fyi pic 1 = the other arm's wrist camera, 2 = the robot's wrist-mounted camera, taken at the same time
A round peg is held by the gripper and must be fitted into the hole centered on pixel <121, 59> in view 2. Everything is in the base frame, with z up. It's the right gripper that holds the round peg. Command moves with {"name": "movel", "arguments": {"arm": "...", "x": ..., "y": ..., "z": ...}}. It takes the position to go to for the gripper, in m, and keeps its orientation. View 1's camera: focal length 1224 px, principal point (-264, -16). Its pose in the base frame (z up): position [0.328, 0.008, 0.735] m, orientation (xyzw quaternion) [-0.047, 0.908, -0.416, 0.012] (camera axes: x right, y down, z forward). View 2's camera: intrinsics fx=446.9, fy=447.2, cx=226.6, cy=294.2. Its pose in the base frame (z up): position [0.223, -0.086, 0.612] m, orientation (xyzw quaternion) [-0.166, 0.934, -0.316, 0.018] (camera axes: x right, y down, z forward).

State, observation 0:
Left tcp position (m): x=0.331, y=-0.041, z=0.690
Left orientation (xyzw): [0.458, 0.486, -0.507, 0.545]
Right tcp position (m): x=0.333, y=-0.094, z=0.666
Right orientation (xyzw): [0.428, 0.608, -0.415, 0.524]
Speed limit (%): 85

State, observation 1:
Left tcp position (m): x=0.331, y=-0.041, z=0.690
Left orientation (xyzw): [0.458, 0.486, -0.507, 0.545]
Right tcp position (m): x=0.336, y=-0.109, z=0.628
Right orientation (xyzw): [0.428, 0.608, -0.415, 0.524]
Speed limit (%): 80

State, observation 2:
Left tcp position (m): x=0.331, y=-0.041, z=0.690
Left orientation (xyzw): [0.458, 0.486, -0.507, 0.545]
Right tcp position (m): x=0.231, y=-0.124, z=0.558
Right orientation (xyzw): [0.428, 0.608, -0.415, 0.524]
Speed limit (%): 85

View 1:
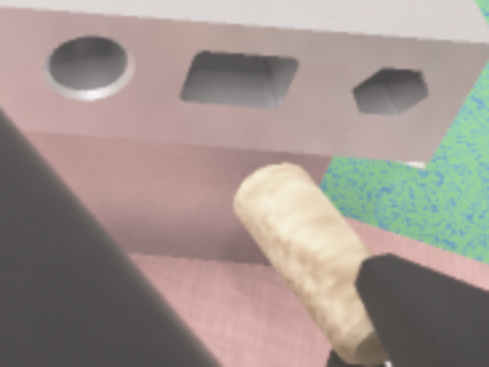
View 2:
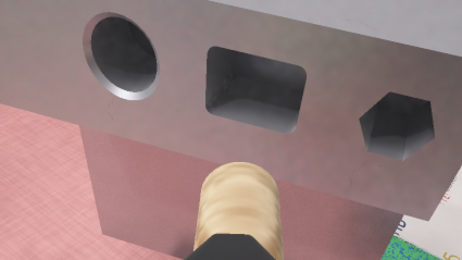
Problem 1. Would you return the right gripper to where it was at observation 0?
{"name": "movel", "arguments": {"arm": "right", "x": 0.333, "y": -0.094, "z": 0.666}}
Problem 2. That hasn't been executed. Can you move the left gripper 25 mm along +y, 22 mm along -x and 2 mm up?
{"name": "movel", "arguments": {"arm": "left", "x": 0.309, "y": -0.016, "z": 0.692}}
